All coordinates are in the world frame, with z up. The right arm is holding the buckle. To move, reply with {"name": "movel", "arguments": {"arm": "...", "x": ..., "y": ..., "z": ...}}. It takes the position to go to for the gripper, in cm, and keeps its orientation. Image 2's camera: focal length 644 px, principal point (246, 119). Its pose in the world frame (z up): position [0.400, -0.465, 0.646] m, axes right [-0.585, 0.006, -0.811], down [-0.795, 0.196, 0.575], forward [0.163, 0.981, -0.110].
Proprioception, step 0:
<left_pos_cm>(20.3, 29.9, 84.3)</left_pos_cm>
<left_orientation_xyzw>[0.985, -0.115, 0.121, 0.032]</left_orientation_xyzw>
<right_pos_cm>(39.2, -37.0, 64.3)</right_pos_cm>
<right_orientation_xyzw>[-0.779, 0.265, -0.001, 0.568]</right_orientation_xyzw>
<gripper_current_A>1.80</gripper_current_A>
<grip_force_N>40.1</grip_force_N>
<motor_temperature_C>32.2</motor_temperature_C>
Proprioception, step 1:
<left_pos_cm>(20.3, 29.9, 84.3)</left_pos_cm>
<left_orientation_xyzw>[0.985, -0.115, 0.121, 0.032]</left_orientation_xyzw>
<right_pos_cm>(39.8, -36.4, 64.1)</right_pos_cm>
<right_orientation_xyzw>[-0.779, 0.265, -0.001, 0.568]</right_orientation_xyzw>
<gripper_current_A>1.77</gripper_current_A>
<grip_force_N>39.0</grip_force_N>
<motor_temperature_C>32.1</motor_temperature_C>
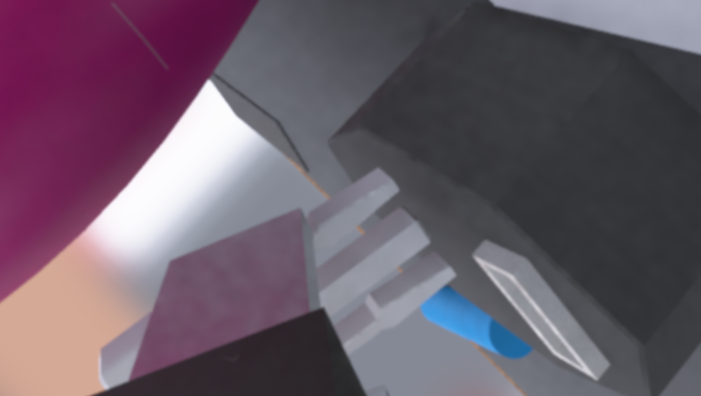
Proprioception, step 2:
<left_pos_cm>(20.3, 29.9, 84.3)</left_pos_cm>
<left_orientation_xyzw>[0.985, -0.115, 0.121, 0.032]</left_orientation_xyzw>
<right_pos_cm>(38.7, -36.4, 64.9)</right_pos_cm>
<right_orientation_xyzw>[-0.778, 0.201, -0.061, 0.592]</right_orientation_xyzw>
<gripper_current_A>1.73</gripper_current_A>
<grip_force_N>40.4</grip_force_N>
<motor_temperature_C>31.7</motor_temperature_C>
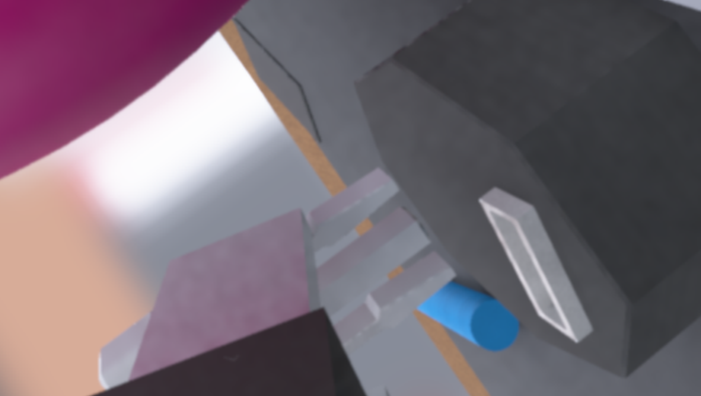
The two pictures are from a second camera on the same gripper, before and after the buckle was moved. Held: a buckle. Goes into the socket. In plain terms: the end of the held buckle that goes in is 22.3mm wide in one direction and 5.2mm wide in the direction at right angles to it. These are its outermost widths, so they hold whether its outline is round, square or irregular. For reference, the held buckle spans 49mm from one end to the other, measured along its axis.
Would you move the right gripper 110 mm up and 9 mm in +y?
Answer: {"name": "movel", "arguments": {"arm": "right", "x": 38.7, "y": -35.5, "z": 75.9}}

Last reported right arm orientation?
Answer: [-0.778, 0.201, -0.061, 0.592]

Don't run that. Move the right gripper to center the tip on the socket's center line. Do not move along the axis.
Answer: {"name": "movel", "arguments": {"arm": "right", "x": 37.1, "y": -36.1, "z": 64.9}}
